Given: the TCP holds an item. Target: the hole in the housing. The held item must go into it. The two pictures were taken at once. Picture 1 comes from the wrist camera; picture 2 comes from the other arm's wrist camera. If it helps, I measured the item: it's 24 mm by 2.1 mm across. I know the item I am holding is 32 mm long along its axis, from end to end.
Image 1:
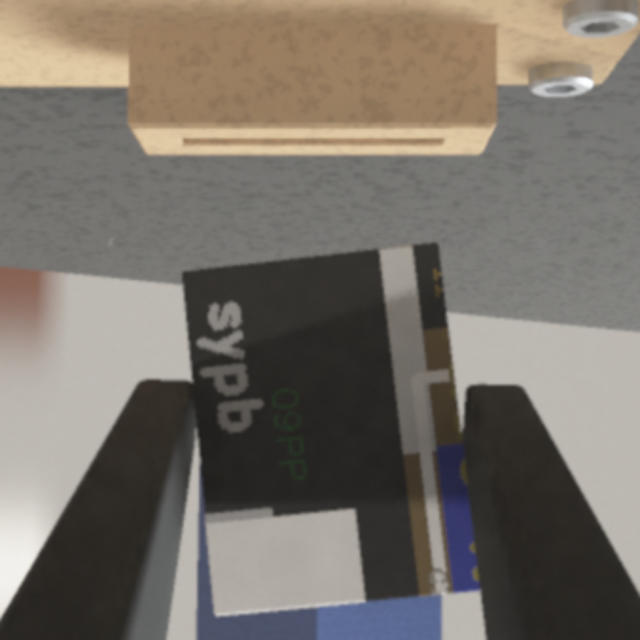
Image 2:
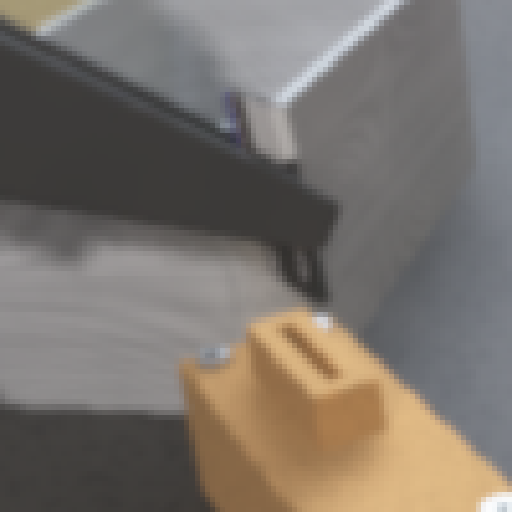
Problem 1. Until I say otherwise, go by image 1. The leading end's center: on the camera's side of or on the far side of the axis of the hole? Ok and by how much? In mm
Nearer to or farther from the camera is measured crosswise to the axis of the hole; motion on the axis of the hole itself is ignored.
0.0 mm

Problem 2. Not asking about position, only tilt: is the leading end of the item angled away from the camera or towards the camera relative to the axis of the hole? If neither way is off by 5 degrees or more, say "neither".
neither

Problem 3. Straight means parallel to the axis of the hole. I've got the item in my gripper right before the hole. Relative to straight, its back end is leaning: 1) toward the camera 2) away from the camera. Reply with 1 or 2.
1

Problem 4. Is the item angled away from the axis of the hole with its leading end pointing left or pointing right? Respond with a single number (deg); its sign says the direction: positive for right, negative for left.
-7
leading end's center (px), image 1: (309, 258)
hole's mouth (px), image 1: (310, 142)
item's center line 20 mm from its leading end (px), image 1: (332, 471)
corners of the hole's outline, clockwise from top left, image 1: (180, 138), (443, 138), (440, 145), (183, 145)
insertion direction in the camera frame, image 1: [0.02, -1.00, 0.06]
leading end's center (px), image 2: (299, 288)
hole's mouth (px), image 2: (308, 350)
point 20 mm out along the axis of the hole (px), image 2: (291, 237)
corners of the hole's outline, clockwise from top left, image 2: (276, 326), (290, 322), (344, 375), (329, 380)
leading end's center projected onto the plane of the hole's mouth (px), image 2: (309, 350)
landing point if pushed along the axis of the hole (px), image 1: (310, 142)

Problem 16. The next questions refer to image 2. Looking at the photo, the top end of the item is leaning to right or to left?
left

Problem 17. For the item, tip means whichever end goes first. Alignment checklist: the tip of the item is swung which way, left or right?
right
